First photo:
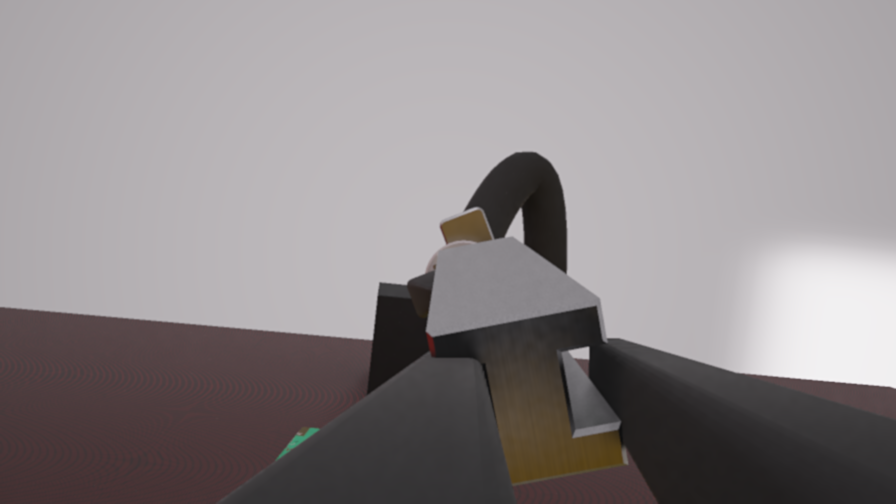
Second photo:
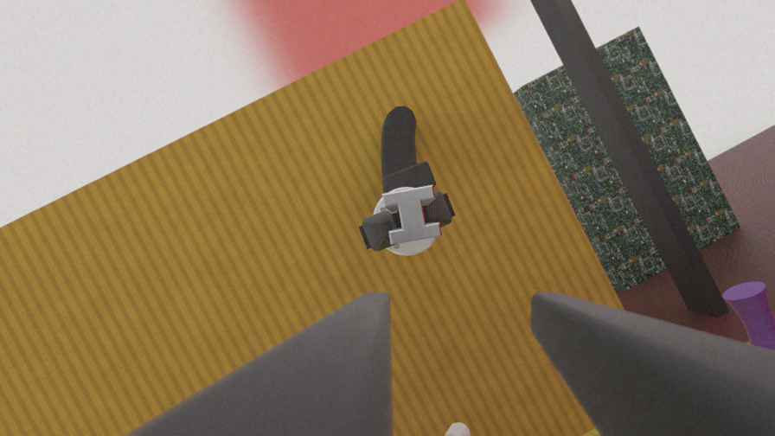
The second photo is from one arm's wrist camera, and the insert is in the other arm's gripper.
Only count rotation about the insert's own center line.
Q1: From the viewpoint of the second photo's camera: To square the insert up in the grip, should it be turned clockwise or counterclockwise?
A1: counterclockwise

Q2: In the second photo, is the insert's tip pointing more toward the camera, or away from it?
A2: toward
